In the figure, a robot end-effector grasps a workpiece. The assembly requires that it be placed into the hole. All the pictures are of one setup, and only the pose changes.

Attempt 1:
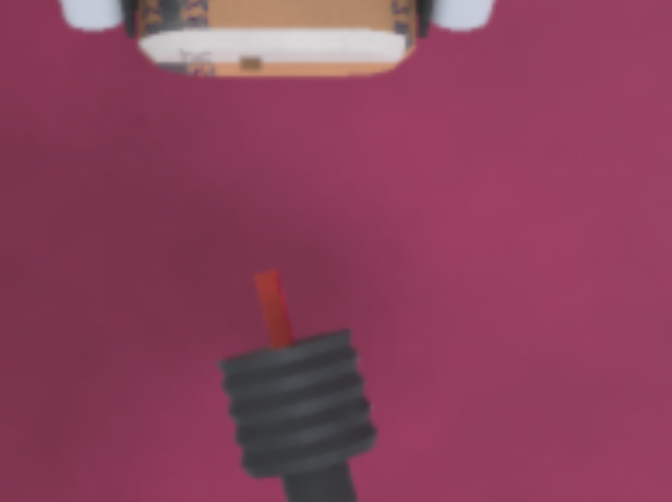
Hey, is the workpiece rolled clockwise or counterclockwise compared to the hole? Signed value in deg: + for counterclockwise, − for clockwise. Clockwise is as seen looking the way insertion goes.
4

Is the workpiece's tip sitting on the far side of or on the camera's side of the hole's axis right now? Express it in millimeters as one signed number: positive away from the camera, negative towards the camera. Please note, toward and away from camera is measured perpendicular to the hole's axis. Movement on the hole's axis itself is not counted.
0

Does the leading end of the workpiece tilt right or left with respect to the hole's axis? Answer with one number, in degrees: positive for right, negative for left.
-14

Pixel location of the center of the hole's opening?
[251, 64]

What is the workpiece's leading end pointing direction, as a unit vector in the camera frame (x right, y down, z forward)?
[-0.24, -0.97, 0.03]

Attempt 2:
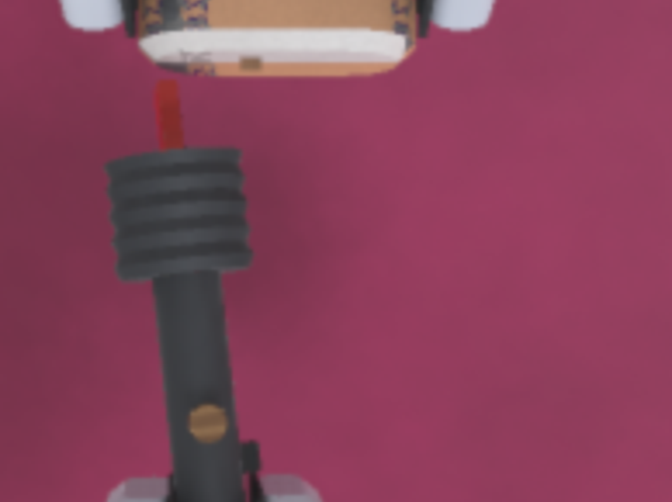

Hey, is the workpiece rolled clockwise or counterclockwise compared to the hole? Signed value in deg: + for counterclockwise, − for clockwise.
-9

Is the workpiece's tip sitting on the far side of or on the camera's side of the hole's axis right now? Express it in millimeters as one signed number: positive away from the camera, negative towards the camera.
1

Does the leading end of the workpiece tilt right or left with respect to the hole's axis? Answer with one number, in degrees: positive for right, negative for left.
-7

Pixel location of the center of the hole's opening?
[251, 64]

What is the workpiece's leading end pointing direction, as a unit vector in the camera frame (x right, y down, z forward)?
[-0.11, -0.99, 0.05]

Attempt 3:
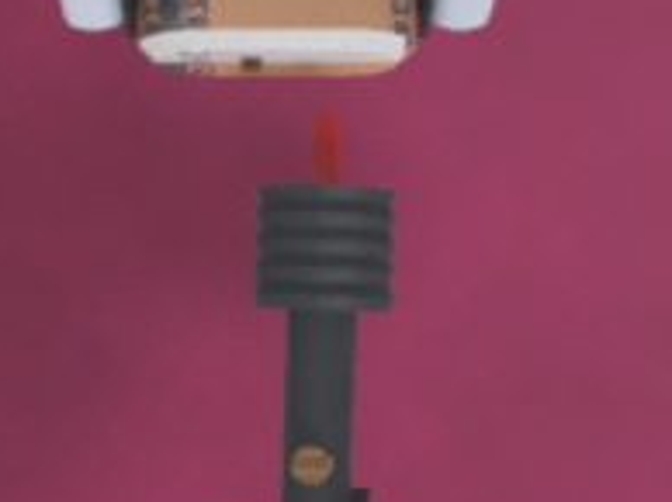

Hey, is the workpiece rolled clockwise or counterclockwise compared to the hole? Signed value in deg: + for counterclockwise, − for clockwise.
8

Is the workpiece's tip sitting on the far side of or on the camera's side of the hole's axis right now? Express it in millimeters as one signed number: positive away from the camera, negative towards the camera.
-2

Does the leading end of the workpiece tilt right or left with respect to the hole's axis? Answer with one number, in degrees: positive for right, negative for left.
2

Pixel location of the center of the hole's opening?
[251, 64]

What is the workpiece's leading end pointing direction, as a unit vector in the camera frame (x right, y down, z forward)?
[0.04, -1.00, 0.05]

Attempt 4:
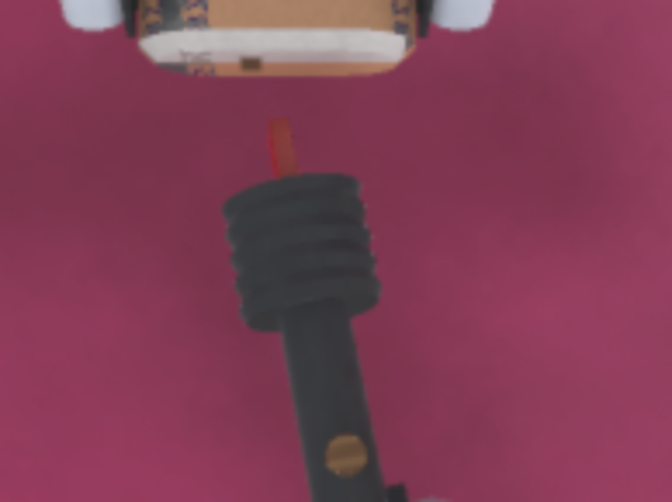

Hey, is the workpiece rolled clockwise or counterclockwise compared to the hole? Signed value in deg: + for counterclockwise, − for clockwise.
-2

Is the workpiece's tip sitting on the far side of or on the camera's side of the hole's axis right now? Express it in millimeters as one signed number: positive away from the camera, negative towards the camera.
0

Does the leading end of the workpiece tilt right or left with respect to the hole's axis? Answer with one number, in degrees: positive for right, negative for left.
-10

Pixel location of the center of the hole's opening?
[251, 64]

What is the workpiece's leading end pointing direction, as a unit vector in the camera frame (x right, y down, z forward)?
[-0.18, -0.95, 0.27]

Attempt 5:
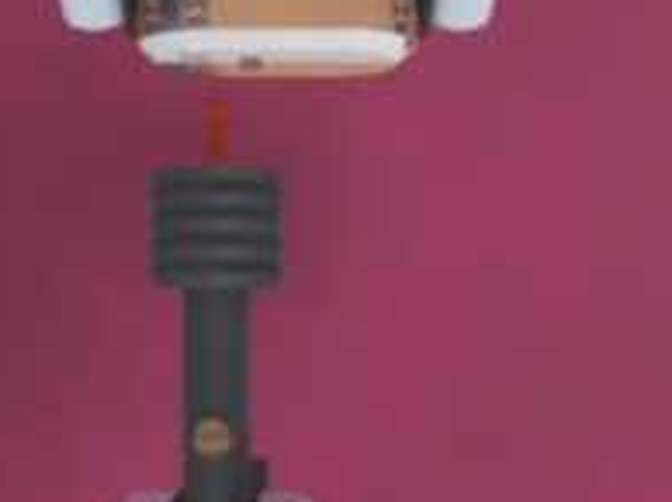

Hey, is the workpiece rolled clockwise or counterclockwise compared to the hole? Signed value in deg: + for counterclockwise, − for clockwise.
0

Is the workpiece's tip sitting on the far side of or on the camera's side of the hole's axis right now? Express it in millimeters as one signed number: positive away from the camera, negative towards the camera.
2

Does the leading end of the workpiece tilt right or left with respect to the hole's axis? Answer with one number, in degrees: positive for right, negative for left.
0

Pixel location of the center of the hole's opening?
[251, 64]

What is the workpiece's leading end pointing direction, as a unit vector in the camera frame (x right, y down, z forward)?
[0.00, -1.00, 0.05]

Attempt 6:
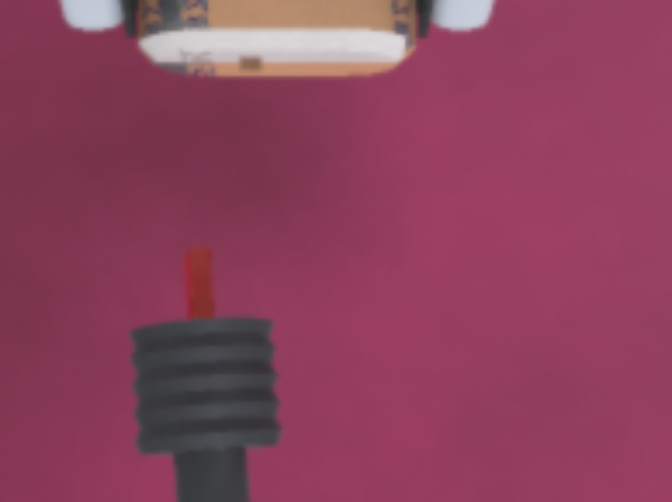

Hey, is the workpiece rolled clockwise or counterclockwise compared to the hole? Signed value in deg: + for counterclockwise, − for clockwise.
-10

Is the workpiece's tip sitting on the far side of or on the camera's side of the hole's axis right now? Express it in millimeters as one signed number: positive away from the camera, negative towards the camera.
-2

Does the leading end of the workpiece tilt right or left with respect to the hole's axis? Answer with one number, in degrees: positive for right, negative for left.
-4

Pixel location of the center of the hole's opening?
[251, 64]

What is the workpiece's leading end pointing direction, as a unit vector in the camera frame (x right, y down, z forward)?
[-0.08, -0.98, 0.19]

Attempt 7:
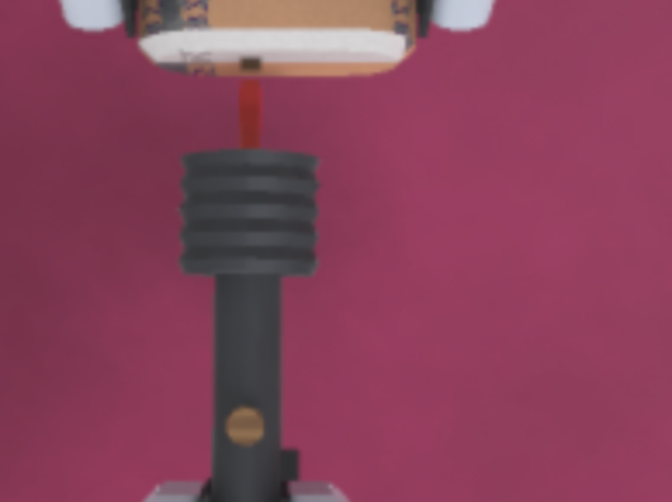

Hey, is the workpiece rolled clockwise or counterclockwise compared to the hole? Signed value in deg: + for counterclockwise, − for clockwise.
0

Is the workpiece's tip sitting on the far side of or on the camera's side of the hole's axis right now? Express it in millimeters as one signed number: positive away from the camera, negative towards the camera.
0

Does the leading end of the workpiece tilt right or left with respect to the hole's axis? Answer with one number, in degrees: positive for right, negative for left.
1

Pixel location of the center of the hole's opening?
[251, 64]

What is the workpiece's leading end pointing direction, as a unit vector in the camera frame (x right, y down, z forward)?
[0.01, -1.00, 0.05]

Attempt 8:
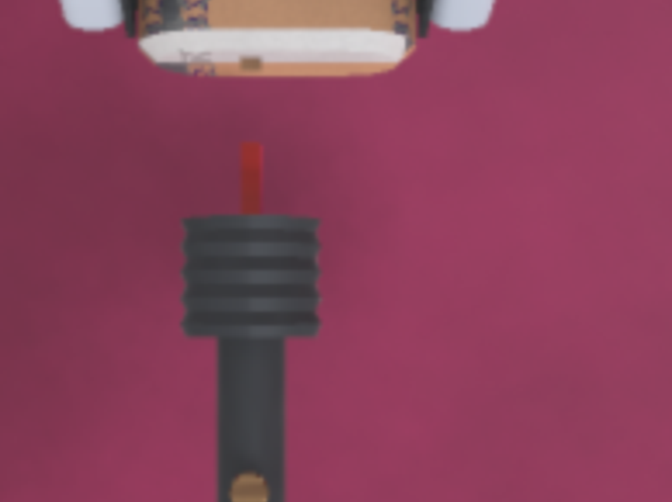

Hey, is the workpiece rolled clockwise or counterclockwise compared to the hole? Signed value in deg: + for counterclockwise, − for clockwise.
0

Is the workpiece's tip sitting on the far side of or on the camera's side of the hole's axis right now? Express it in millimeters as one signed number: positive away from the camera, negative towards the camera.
0

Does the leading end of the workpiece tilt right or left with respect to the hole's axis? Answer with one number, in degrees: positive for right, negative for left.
0

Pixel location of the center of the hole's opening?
[251, 64]

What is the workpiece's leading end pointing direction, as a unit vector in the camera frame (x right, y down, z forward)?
[0.00, -1.00, 0.05]
